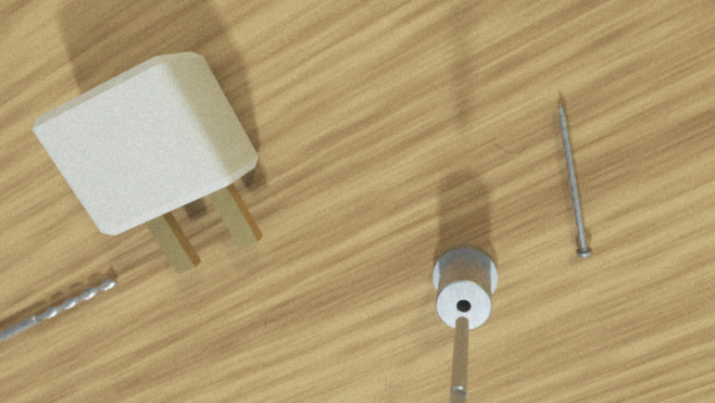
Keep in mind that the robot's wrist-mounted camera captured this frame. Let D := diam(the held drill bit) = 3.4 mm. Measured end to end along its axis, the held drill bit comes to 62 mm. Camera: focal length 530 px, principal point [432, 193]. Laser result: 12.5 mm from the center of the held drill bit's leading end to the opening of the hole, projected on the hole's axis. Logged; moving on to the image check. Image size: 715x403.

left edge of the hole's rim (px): [456, 305]
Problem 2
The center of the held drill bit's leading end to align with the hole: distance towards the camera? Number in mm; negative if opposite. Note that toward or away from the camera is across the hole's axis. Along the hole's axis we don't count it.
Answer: -3.1
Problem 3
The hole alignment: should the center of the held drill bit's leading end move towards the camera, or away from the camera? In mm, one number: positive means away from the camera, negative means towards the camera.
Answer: 3.1
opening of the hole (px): [463, 306]
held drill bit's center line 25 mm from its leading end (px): [458, 385]
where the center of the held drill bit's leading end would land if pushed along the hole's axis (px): [463, 296]
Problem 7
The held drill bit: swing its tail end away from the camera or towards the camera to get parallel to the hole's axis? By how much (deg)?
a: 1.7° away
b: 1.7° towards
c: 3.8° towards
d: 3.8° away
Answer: a
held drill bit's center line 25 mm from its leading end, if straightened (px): [458, 388]
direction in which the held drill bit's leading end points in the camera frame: [0.08, -0.29, 0.95]
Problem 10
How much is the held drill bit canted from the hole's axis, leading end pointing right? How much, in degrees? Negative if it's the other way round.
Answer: -0.1
